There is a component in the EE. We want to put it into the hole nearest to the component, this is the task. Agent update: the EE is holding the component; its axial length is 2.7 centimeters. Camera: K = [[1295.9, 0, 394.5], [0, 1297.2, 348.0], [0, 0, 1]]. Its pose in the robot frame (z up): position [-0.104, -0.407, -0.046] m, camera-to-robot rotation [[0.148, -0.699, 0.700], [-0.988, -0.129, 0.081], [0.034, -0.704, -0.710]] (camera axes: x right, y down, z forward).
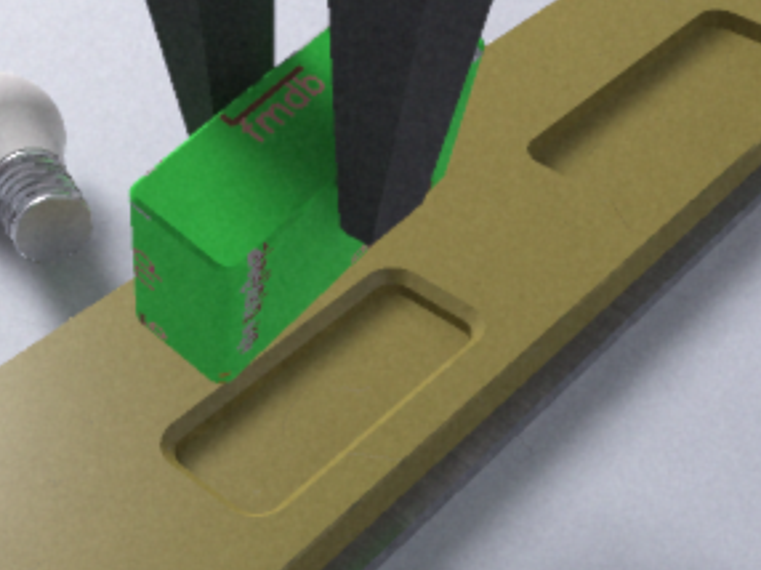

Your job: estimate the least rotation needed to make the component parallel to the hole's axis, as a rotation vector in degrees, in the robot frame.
[-9, 16, 0]
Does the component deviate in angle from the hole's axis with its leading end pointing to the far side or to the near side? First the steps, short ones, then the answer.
Leading end at x=298, y=239
20 mm back along its center line: x=312, y=149
If it were straight, that would be at x=295, y=113
The difference has a component of 29.1 px to the near side
At about 4.96 px/mm, that's 29.1 / 4.96 = 5.9 mm
Its top leans asin(5.9 / 20) = 17° that way, so its leading end points to the far side
Answer: far side
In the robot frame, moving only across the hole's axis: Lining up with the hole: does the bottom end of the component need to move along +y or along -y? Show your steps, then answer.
Move right ≈ 4.2 mm, along [0.20, -0.98, 0.00]
Move to the far side ≈ 0.3 mm, along [0.98, 0.20, 0.00]
y: 4.2 × -0.98 + 0.3 × 0.2 = -4.1 mm
Answer: -y
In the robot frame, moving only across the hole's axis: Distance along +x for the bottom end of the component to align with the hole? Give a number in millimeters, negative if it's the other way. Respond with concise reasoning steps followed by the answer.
Move right ≈ 4.2 mm, along [0.20, -0.98, 0.00]
Move to the far side ≈ 0.3 mm, along [0.98, 0.20, 0.00]
x: 4.2 × 0.2 + 0.3 × 0.98 = 1.1 mm
Answer: 1.1
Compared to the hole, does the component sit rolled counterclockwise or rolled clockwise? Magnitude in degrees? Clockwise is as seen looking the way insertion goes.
2 degrees counterclockwise
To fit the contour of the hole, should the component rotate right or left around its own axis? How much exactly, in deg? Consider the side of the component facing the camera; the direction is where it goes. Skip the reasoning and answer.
2 degrees left
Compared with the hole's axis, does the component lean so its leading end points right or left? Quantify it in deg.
6 degrees left
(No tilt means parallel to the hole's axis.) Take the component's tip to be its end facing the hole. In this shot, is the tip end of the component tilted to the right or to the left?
It's tilted to the left.
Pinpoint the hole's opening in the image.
x=330, y=380
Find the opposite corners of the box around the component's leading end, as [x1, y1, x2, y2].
[135, 112, 445, 386]
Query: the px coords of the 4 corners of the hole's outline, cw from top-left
x=162, y=443, x=390, y=268, x=482, y=322, x=258, y=514
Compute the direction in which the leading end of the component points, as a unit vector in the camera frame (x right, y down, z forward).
[-0.15, 0.46, 0.87]
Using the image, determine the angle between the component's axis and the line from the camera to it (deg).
33
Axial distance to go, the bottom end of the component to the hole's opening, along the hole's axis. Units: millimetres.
27.3 mm
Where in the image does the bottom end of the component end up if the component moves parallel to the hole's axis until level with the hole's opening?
x=301, y=381
